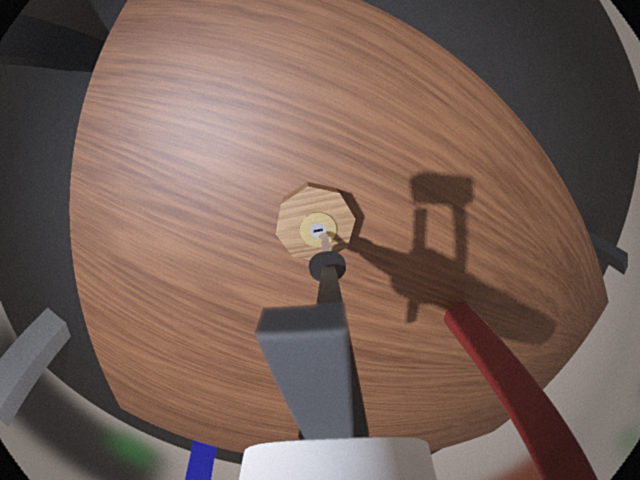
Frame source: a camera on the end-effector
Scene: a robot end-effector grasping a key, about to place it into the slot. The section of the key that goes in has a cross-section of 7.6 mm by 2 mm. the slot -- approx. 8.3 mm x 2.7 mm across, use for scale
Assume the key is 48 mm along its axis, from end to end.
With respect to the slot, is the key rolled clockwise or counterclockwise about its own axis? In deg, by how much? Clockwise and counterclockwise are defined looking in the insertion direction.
Can't tell exactly from this view: probably between 24.0° clockwise and 4.0° counterclockwise. A closer look or another angle would help.
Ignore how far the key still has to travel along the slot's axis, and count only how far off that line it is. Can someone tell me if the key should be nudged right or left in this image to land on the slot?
It should be nudged left.
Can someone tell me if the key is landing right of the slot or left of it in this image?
It's landing right of it.
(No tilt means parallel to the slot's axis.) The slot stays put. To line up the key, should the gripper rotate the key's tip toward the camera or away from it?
Rotate the tip 21.0° away from the camera.
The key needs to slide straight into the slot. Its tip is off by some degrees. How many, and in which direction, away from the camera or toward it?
21.0 degrees, toward the camera.
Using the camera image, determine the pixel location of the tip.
(323, 233)
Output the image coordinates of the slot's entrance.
(318, 230)
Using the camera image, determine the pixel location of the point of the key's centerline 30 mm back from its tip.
(326, 261)
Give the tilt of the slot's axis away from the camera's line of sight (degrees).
20.2°
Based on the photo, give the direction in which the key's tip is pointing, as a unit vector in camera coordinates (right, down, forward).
[-0.08, -0.69, 0.72]
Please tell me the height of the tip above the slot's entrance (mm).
8.5 mm
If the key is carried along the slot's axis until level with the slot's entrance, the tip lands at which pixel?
(322, 230)
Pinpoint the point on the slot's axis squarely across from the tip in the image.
(318, 234)
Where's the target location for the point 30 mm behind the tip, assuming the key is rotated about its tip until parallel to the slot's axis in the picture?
(326, 248)
